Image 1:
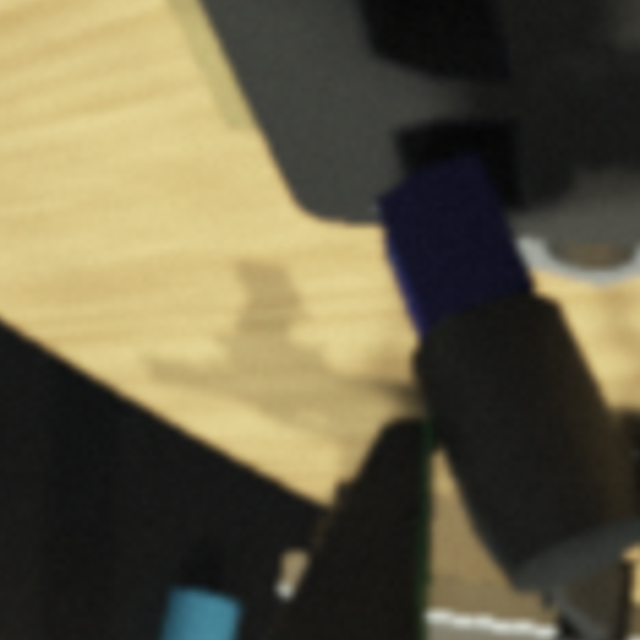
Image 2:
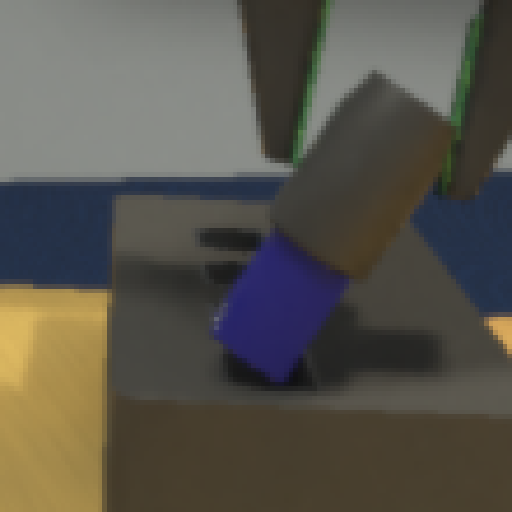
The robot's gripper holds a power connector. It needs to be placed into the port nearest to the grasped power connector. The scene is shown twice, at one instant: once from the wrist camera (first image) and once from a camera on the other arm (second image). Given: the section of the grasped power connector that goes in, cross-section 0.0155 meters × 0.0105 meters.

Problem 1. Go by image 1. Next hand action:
Swing the power connector's back end 28° left and 8° to the far side, pivoting on its tip. Turn it 6° counterclockwise, as seen from its back end. Move the power connector 3 mm right and 4 mm to the near side. Then push it straight in.
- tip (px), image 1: (427, 211)
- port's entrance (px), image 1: (462, 166)
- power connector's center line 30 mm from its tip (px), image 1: (542, 471)
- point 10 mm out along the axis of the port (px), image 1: (446, 254)
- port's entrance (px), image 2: (267, 368)
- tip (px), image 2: (246, 347)
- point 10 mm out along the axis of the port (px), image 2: (273, 295)
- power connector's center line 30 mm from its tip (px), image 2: (376, 155)
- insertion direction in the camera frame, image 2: [-0.09, 0.97, 0.23]
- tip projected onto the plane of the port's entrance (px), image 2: (243, 374)
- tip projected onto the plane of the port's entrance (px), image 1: (433, 180)
